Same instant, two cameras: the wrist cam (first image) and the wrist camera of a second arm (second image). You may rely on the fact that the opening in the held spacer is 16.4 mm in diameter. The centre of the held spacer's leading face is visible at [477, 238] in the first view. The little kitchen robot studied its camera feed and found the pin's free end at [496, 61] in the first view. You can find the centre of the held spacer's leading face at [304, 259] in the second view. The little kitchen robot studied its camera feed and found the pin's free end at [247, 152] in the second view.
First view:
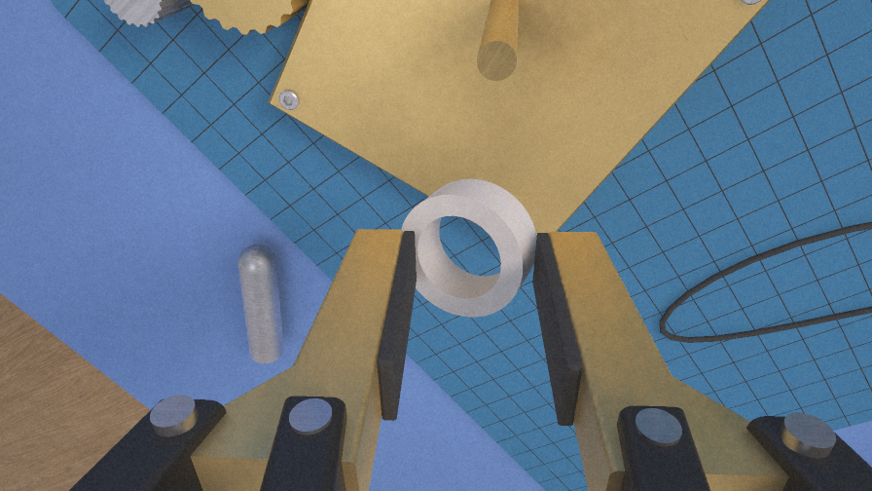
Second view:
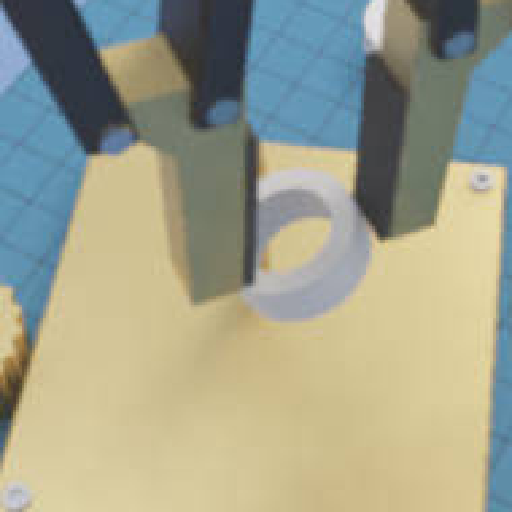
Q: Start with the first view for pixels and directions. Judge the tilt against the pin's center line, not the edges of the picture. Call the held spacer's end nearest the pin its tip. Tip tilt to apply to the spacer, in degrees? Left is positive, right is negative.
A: +18.3°
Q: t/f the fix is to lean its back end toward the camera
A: false
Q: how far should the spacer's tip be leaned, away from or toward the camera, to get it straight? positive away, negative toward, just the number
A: -7.8°
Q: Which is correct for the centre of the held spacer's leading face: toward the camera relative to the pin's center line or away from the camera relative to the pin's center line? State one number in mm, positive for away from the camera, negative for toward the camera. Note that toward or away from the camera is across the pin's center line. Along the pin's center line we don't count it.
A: 31.3
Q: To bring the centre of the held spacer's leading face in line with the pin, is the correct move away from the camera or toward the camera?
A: Toward
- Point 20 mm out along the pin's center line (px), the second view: [243, 85]
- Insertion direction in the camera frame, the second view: [-0.01, 0.63, 0.78]
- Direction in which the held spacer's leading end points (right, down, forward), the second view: [0.33, 0.61, 0.72]
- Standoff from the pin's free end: 9.6 mm
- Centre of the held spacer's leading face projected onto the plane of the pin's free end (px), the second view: [304, 288]
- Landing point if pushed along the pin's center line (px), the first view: [480, 212]
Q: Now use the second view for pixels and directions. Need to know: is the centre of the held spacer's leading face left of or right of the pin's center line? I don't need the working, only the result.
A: Right
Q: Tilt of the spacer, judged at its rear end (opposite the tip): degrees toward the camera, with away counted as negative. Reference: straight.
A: -2.0°
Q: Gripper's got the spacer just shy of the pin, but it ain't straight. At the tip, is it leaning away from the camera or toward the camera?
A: Toward
